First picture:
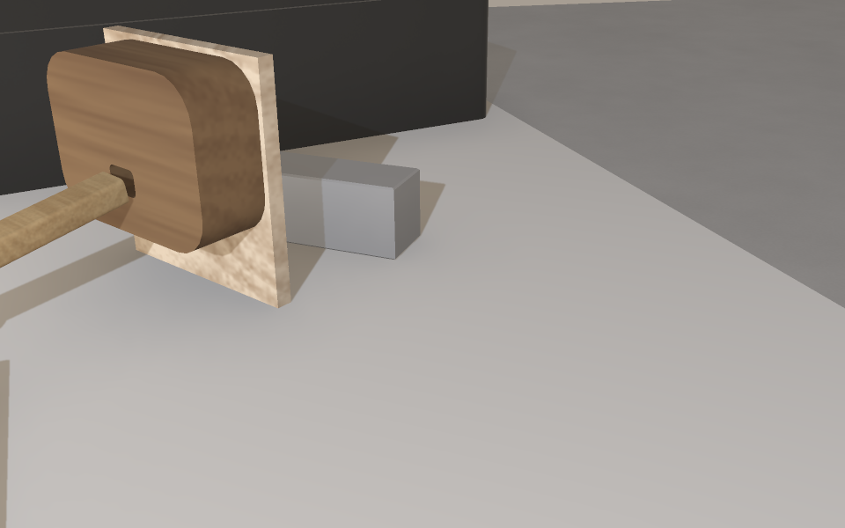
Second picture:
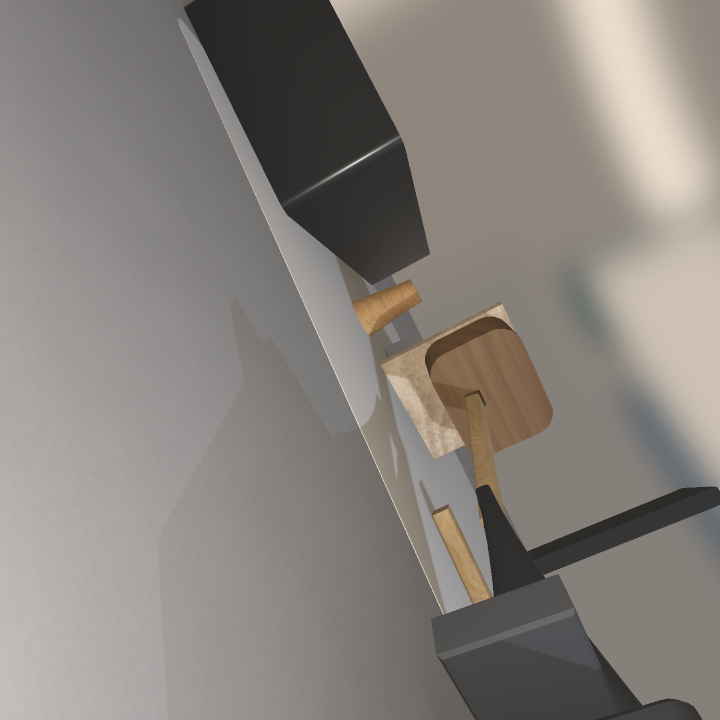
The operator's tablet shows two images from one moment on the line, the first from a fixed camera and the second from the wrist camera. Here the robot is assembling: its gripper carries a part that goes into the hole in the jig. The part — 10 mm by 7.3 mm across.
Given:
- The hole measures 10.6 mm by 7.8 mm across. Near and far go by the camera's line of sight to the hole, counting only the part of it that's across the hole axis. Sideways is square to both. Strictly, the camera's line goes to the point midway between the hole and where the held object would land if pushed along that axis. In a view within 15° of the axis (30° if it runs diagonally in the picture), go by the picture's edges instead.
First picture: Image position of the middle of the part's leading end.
(115, 187)
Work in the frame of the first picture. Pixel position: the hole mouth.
(122, 181)
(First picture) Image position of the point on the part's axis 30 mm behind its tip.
(12, 237)
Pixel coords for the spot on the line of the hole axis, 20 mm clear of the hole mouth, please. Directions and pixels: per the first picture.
(54, 202)
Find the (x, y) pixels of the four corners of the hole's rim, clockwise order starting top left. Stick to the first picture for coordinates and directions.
(108, 163), (132, 171), (136, 199), (113, 190)
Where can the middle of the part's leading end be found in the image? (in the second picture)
(474, 403)
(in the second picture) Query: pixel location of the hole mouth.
(475, 400)
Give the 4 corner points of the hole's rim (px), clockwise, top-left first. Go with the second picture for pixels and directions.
(463, 395), (478, 388), (487, 405), (472, 412)
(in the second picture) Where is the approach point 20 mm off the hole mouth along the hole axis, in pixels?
(485, 419)
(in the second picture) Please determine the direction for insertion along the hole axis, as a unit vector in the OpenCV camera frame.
[0.00, -0.34, 0.94]
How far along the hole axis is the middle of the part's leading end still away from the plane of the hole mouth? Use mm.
2.4 mm
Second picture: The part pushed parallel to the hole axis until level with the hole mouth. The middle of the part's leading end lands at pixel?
(473, 401)
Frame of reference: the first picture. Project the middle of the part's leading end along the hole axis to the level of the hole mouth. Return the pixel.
(123, 184)
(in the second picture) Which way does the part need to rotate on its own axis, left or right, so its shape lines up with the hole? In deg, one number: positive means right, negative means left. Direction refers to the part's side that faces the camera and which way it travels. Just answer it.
-3
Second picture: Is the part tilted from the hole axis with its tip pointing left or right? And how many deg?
right, 9°
